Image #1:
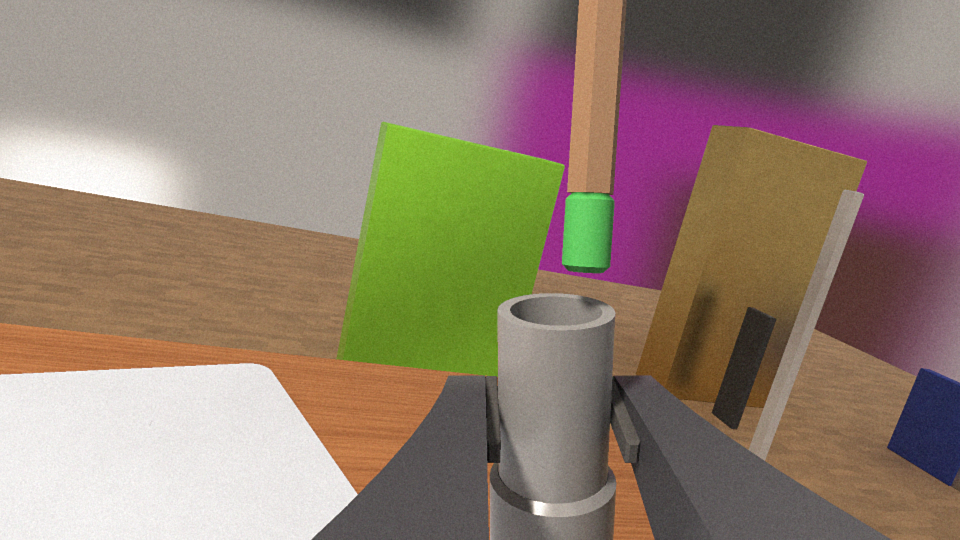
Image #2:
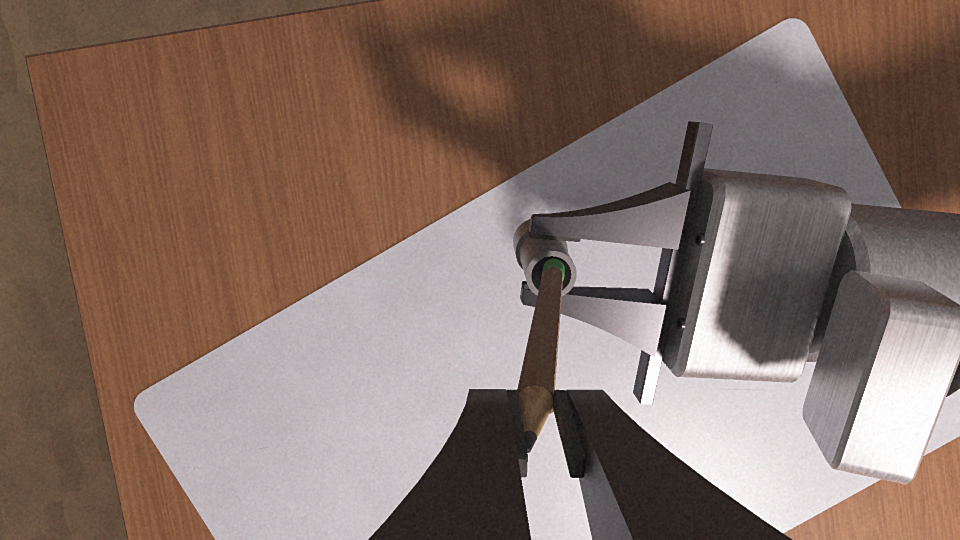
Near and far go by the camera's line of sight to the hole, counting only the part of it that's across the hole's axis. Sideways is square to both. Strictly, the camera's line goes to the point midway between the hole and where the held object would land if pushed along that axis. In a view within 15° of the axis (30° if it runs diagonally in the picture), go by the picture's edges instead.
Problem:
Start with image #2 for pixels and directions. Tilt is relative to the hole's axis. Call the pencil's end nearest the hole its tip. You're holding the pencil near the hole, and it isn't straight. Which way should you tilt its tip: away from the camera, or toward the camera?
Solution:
toward
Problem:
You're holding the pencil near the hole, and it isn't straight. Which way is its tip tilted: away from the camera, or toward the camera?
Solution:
away
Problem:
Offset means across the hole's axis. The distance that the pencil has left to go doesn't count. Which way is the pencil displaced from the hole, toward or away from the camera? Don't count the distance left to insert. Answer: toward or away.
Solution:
toward
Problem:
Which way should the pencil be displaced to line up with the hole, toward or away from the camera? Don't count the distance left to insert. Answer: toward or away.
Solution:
away
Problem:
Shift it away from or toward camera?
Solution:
Away
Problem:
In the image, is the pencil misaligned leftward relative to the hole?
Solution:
No
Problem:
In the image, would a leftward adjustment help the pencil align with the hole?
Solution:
Yes
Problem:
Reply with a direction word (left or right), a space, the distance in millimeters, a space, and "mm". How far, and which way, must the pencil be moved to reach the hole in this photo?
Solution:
left 2 mm
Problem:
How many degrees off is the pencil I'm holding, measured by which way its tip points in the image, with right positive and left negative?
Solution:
7°
